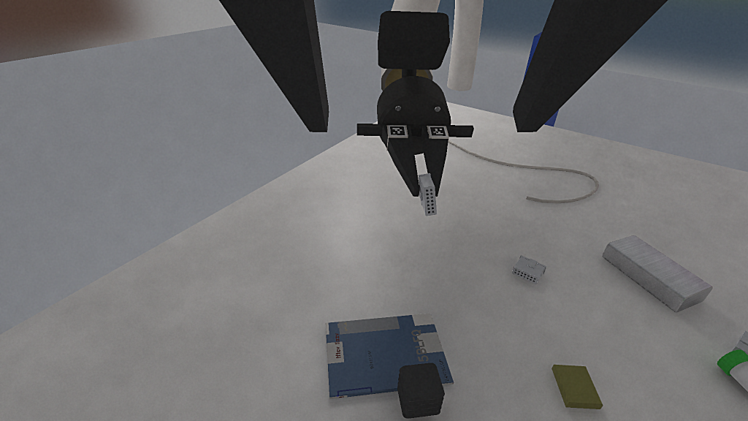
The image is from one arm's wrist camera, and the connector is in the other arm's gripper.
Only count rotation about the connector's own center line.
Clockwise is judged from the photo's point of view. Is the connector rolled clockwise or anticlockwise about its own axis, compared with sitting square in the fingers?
Anticlockwise
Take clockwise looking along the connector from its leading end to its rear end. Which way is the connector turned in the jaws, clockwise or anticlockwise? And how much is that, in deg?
10 degrees anticlockwise
